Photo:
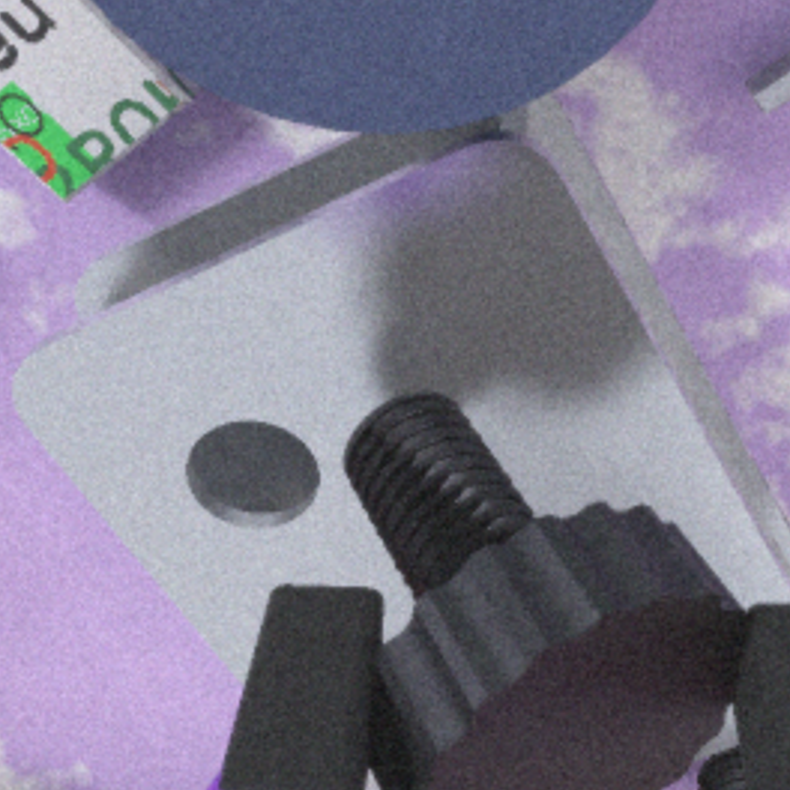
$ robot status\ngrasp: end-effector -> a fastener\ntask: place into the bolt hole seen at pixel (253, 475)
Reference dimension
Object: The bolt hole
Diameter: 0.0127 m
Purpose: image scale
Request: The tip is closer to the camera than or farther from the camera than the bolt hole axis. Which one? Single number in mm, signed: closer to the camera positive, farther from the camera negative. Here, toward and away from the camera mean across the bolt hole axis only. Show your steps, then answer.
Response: Tip at (402, 439), bolt hole at (253, 475)
Gap along the axis ≈ 5.9 mm
Pushed straight in, it lands at (408, 402)
Its miss has a component of 104.5 px closer to the camera
Scale that way ≈ 8.67 px/mm
Offset = 104.5 / 8.67 = 12.1 mm
Final answer: 12.1
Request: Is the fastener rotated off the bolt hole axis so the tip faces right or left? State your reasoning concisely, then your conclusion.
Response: Tip at (402, 439)
30 mm back along its center line: (564, 698)
If it were straight, that would be at (356, 696)
The difference has a component of 210.2 px right
At about 13.82 px/mm, that's 210.2 / 13.82 = 15.2 mm
Its tail end leans asin(15.2 / 30) = 30° that way, so its tip points left
Final answer: Left
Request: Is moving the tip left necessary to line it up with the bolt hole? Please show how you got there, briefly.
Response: Tip at (402, 439), bolt hole at (253, 475)
Gap along the axis ≈ 5.9 mm
Pushed straight in, it lands at (408, 402)
Its miss has a component of 132.0 px right
Scale that way ≈ 10.62 px/mm
Offset = 132.0 / 10.62 = 12.4 mm
Final answer: Yes
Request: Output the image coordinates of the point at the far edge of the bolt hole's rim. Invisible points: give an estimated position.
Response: (241, 526)
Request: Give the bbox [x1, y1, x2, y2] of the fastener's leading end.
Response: [341, 388, 459, 489]
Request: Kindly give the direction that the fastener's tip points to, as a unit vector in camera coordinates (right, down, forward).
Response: [-0.52, -0.50, 0.69]
